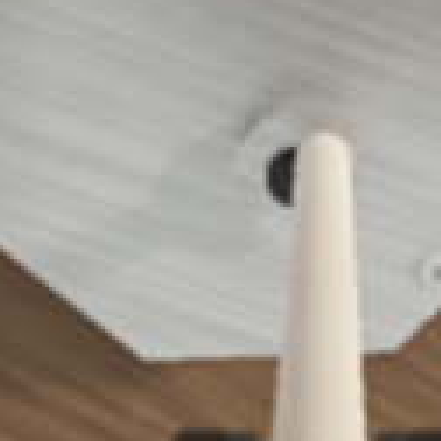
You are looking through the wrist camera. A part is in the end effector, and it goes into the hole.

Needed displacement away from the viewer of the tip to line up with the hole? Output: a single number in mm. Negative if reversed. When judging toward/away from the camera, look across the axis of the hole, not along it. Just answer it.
3.0
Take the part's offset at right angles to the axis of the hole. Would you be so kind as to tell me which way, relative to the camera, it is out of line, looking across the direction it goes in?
Toward the camera
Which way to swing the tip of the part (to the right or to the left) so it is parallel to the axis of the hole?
right
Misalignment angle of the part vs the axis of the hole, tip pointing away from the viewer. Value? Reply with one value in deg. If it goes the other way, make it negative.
2
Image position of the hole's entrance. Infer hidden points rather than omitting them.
(297, 178)
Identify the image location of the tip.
(323, 159)
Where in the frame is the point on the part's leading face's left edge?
(297, 154)
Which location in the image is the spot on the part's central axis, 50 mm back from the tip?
(320, 308)
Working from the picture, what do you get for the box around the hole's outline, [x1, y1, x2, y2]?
[265, 146, 329, 210]
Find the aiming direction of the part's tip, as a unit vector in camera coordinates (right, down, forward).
[-0.04, -0.48, 0.88]
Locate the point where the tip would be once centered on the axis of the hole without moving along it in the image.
(297, 179)
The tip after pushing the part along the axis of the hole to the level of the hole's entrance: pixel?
(323, 158)
